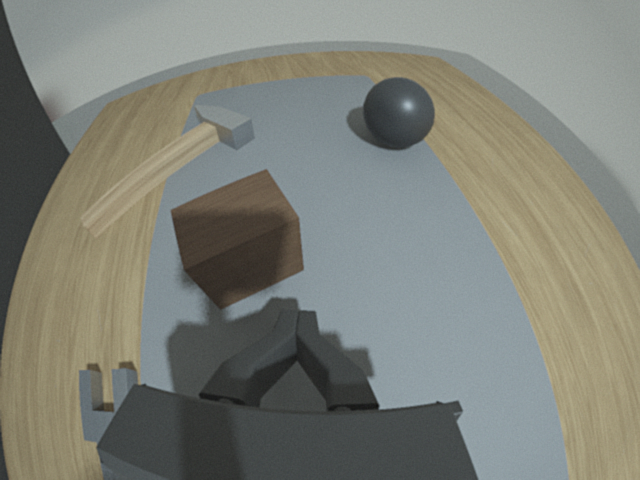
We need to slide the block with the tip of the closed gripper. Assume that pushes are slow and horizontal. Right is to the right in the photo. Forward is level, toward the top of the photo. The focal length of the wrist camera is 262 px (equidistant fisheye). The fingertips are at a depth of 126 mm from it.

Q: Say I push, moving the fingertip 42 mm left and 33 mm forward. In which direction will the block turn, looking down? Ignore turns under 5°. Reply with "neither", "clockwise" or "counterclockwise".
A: clockwise

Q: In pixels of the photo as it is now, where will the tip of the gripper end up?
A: [229, 266]
